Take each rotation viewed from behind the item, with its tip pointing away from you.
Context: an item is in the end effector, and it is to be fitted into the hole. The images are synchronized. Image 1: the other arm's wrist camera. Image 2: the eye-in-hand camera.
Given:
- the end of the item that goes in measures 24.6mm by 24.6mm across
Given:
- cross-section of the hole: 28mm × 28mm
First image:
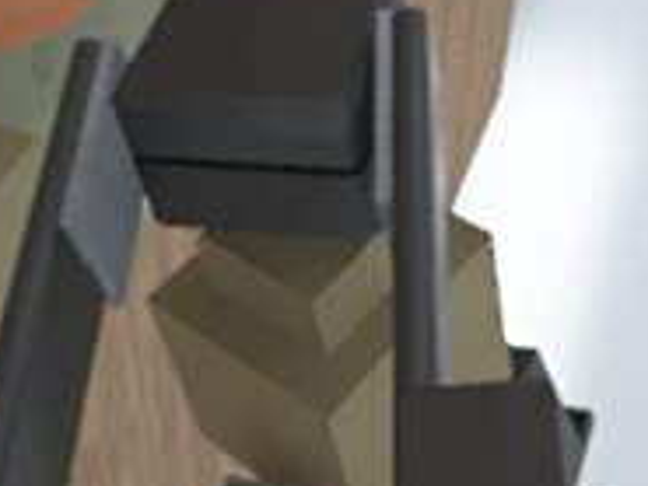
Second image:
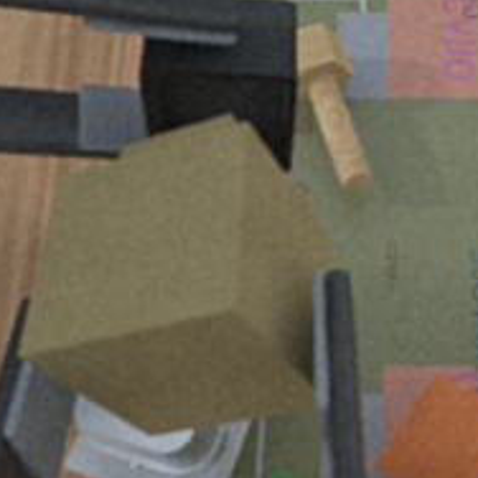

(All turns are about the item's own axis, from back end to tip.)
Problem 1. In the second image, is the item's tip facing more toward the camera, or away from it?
away
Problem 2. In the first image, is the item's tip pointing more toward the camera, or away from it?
toward
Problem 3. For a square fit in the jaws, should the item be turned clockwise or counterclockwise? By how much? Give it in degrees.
clockwise, 17 degrees
